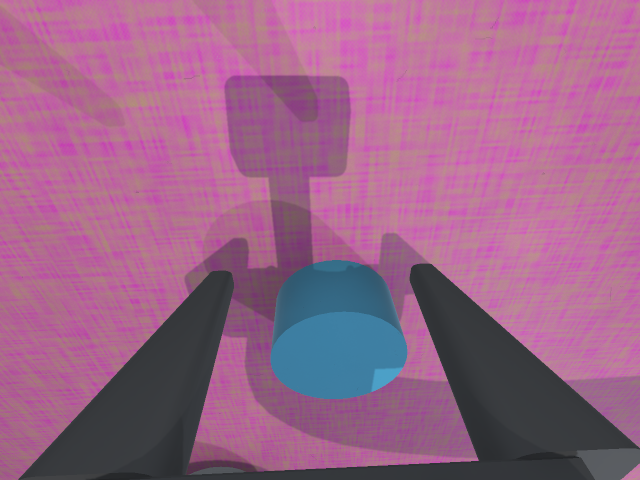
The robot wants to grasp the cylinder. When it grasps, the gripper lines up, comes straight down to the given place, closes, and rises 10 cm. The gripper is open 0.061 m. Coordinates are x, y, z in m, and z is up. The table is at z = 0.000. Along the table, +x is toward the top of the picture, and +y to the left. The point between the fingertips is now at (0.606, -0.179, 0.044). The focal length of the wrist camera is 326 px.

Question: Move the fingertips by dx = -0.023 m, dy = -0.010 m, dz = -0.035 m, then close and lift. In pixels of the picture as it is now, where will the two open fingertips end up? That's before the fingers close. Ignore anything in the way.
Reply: (276, 268) and (404, 264)

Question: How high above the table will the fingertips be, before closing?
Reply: 0.009 m

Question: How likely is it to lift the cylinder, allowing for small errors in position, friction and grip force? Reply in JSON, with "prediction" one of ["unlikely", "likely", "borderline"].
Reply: {"prediction": "unlikely"}
